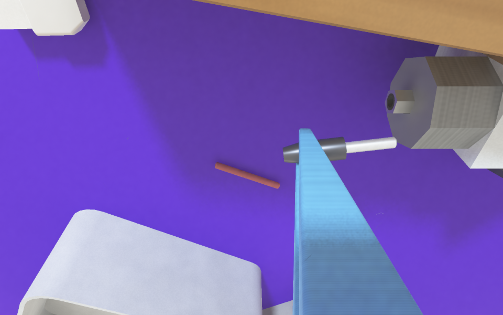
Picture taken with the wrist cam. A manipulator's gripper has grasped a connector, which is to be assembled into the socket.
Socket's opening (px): (390, 101)
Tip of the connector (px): (395, 142)
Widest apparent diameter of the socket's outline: 11 px
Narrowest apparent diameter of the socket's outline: 5 px
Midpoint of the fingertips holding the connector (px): (302, 142)
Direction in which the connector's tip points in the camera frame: [0.99, -0.11, -0.10]
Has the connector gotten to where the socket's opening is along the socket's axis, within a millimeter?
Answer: No
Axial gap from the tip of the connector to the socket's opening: 6.8 mm
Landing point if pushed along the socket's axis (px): (414, 142)
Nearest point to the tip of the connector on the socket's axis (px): (374, 101)
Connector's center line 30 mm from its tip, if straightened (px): (310, 142)
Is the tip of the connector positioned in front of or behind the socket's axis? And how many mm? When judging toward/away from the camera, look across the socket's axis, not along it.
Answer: In front, 20.2 mm
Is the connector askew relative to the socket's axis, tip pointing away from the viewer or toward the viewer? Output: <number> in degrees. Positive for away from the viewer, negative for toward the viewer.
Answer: -5
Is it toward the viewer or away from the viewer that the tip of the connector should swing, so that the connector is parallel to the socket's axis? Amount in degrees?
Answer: Away, 5°
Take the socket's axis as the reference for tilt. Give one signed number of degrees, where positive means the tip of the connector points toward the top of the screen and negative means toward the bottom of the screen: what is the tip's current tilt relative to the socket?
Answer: 7
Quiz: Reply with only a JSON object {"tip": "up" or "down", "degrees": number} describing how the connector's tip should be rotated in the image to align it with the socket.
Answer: {"tip": "down", "degrees": 7}
